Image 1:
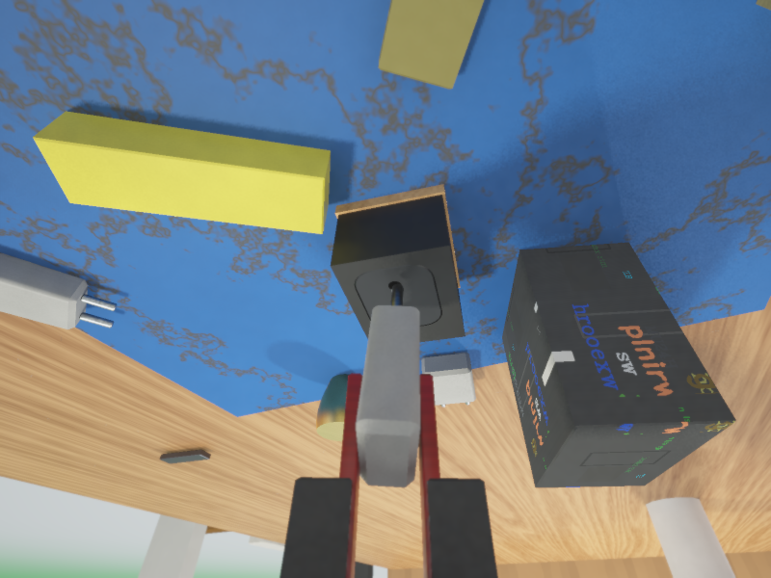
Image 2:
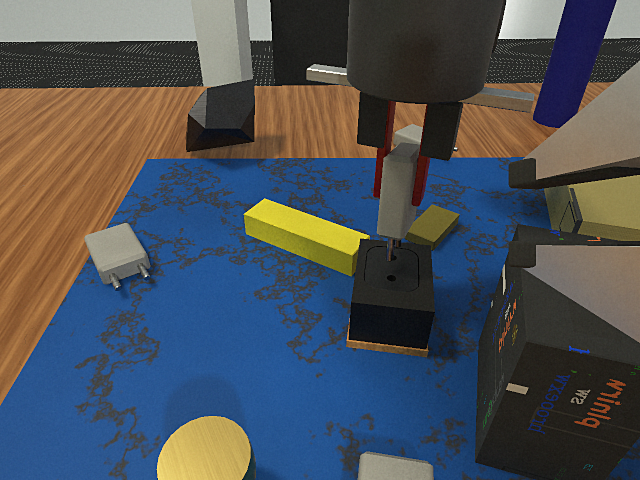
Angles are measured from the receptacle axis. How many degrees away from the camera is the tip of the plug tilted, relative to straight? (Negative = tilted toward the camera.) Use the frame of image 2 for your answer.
-10°
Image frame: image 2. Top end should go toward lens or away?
toward
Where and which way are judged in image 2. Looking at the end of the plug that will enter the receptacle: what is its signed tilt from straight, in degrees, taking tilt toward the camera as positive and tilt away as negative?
10°
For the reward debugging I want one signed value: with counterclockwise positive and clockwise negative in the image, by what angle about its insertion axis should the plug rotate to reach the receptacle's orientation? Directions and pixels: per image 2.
14°
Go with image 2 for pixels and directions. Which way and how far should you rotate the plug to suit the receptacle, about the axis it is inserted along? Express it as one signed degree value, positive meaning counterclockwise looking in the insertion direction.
+14°
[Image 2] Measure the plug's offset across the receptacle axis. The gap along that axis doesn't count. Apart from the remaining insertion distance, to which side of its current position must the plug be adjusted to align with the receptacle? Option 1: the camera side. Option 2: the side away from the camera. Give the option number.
1
